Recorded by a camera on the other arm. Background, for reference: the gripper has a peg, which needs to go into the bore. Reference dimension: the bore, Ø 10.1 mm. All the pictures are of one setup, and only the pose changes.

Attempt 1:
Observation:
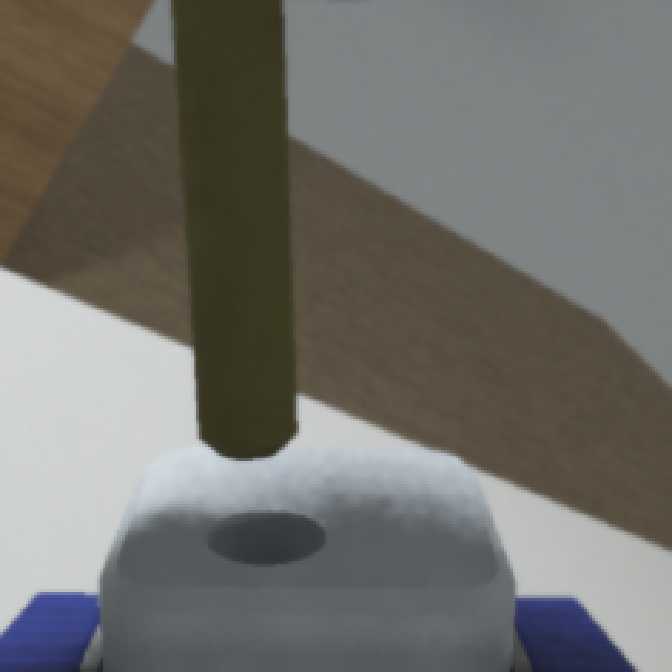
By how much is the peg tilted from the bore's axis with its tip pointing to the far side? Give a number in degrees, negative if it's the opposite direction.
-2
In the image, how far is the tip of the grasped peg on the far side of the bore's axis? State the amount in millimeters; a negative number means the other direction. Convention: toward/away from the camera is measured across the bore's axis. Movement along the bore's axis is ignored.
3.1
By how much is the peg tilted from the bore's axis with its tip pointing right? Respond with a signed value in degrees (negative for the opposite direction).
2

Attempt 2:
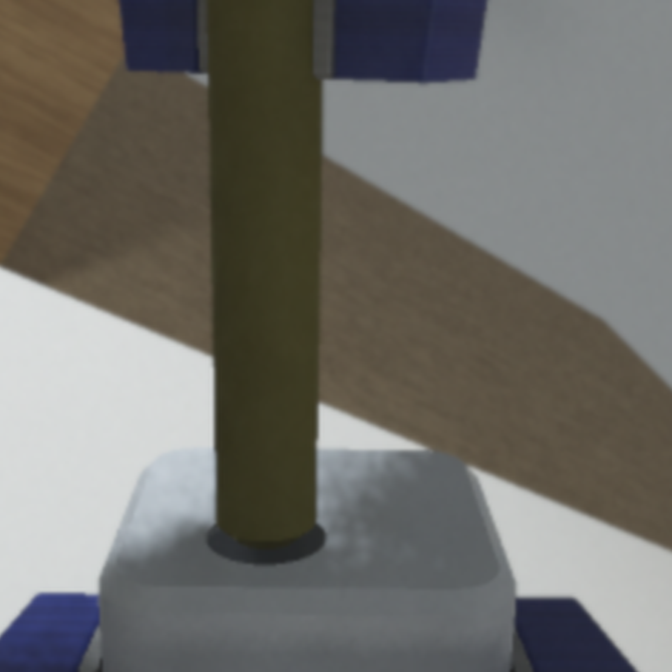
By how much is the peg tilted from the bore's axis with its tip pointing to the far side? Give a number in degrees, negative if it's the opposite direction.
0
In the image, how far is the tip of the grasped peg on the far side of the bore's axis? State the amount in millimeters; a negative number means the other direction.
0.0
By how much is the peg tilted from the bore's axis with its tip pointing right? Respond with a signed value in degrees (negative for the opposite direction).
0
